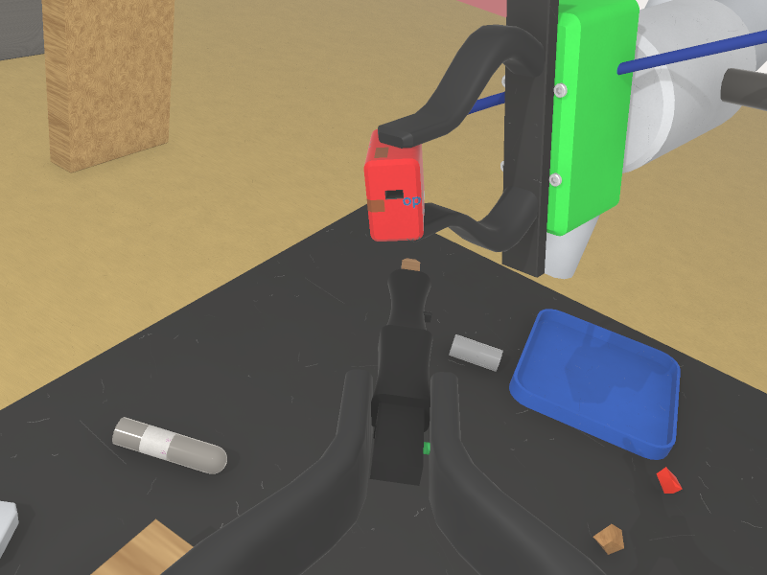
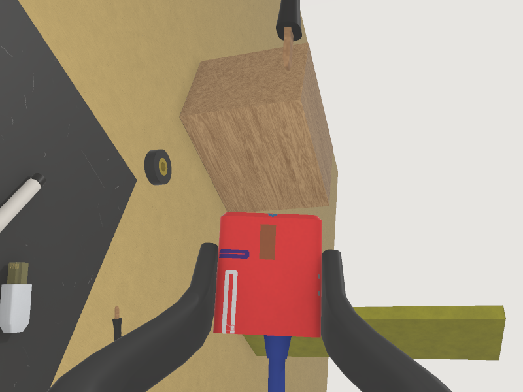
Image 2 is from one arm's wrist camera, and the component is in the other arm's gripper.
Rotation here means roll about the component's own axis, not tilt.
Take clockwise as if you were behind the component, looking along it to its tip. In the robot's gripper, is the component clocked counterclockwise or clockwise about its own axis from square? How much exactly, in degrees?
Clockwise, 7.4°

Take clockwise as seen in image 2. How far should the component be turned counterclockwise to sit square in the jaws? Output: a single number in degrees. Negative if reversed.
-7.4
